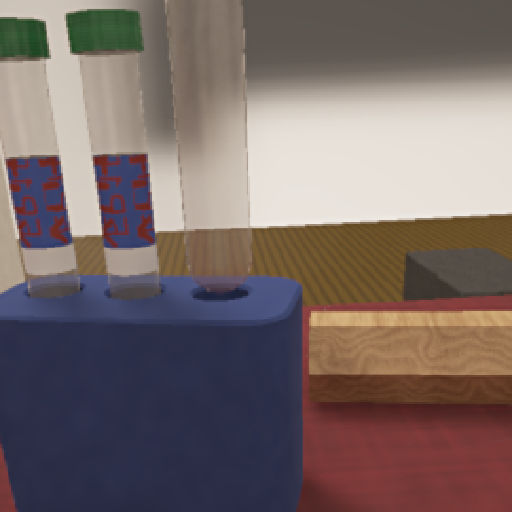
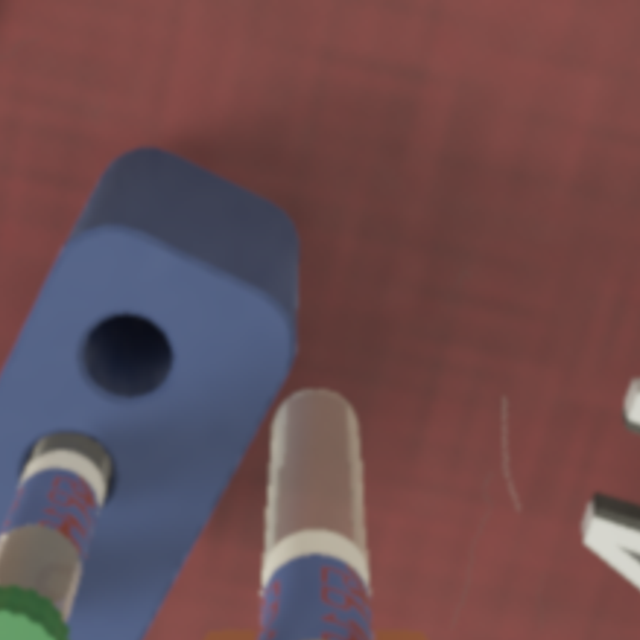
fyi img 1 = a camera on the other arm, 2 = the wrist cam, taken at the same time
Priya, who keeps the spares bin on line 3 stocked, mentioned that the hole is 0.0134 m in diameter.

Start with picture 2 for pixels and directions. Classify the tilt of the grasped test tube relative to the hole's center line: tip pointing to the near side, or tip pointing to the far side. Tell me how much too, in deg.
0°
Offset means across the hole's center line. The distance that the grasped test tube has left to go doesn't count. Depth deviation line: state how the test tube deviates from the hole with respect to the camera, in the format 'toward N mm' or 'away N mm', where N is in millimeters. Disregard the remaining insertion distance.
away 1.7 mm
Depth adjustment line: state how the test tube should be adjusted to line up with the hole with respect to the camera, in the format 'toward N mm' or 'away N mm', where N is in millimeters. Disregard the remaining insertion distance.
toward 1.7 mm
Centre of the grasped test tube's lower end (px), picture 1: [221, 291]
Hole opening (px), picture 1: [221, 291]
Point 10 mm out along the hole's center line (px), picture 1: [218, 248]
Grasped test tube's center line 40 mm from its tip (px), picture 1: [206, 49]
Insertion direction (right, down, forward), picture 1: [0.04, 0.91, 0.42]
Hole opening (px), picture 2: [127, 357]
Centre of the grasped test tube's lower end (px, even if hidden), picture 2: [315, 416]
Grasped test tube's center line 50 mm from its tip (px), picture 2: [315, 572]
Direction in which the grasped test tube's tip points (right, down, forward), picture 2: [0.00, -0.33, 0.95]
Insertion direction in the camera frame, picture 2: [0.00, -0.33, 0.95]
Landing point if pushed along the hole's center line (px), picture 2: [315, 397]
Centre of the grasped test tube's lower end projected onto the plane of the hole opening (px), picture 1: [223, 330]
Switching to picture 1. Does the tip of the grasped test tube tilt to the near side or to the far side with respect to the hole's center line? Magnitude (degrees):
0°
